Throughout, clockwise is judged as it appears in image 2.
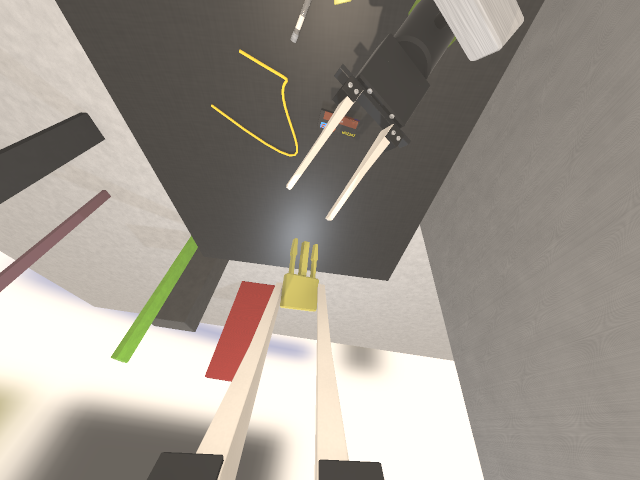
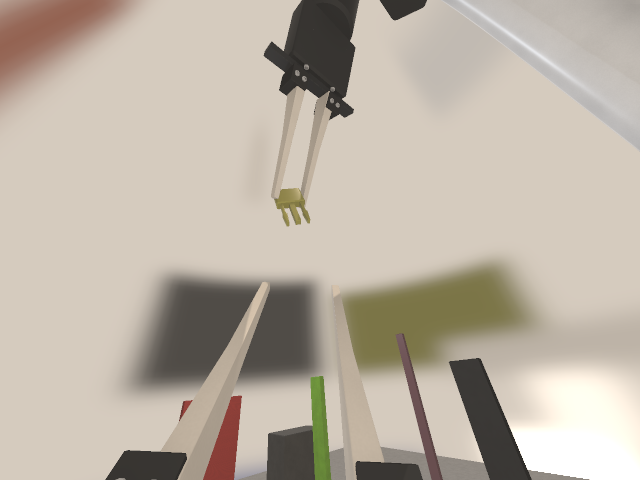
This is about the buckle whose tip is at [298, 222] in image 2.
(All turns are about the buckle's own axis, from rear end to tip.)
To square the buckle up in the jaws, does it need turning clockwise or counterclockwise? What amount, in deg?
clockwise, 30°

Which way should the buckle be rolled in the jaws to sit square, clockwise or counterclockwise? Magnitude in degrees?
clockwise, 30°
